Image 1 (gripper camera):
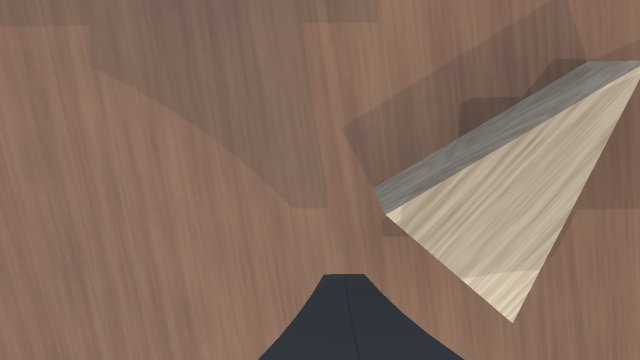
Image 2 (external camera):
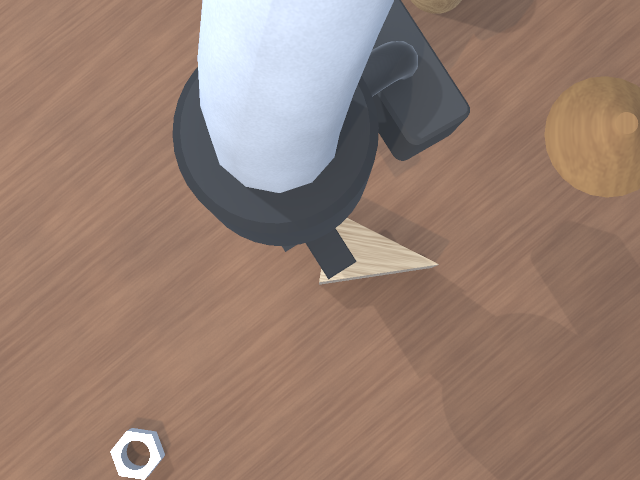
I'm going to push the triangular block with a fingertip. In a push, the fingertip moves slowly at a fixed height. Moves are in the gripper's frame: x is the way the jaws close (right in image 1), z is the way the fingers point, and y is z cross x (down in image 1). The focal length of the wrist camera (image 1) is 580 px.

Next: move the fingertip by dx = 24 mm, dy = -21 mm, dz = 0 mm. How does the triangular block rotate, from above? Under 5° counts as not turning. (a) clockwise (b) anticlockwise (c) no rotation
a
